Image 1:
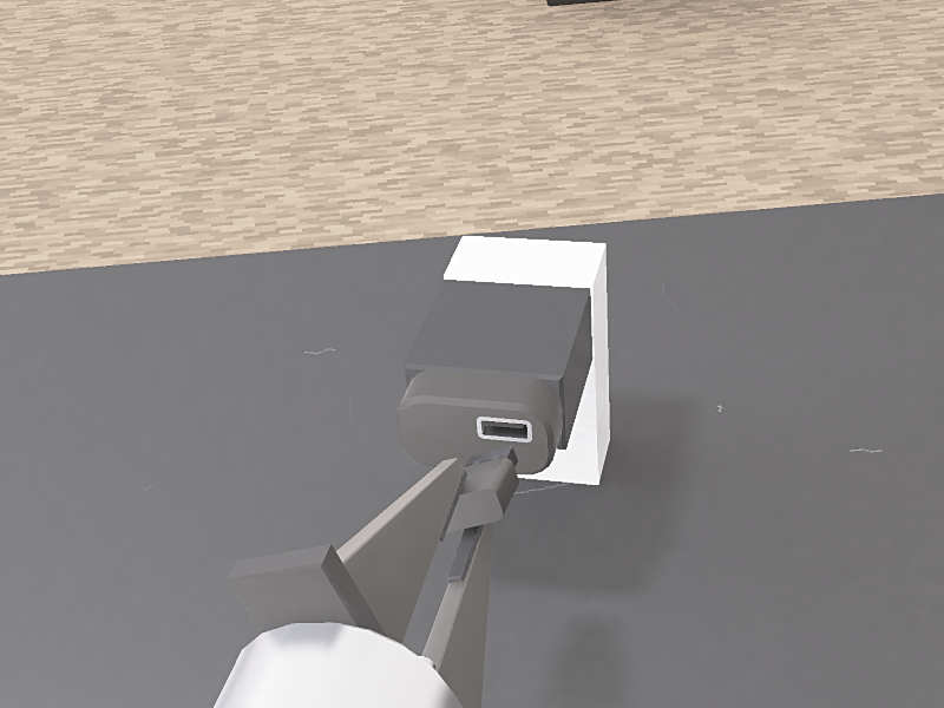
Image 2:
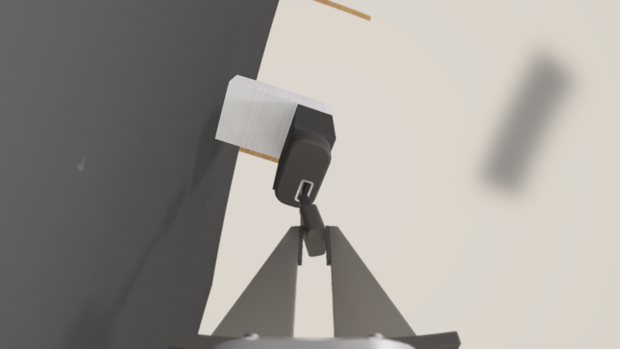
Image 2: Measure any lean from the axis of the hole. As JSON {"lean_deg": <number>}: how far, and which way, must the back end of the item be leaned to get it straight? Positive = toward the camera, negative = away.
{"lean_deg": 4}

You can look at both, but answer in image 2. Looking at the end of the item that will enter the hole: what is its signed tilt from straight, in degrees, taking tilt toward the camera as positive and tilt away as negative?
4°

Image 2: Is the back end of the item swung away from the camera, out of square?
Yes

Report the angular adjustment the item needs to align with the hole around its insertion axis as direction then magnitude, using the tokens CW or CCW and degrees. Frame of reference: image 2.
CW 20

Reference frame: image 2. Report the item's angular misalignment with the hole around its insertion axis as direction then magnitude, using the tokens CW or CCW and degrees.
CCW 20

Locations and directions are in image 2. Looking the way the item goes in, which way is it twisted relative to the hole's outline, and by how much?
Counterclockwise, 20°

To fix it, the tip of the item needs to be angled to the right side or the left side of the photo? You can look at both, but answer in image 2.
It needs to be angled to the right side.
